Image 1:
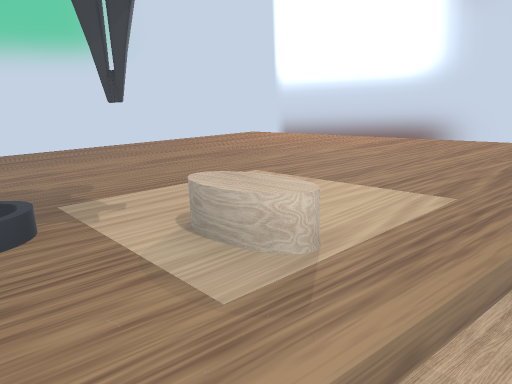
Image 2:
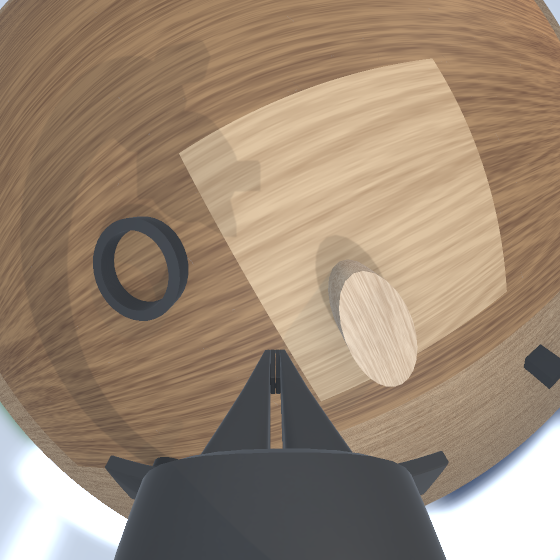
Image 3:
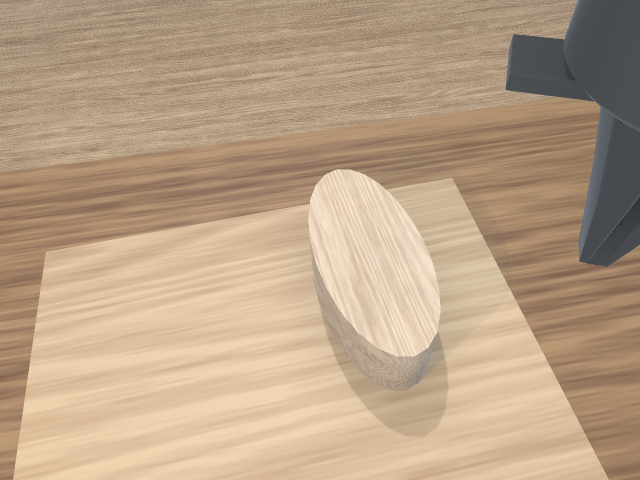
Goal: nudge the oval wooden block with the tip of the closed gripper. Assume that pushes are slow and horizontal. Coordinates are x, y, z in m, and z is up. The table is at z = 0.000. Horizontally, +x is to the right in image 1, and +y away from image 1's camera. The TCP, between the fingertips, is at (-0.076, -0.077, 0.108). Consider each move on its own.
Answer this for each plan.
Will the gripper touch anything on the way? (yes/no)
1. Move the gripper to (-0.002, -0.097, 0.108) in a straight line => no
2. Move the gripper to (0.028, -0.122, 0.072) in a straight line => no
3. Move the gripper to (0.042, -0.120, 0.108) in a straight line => no
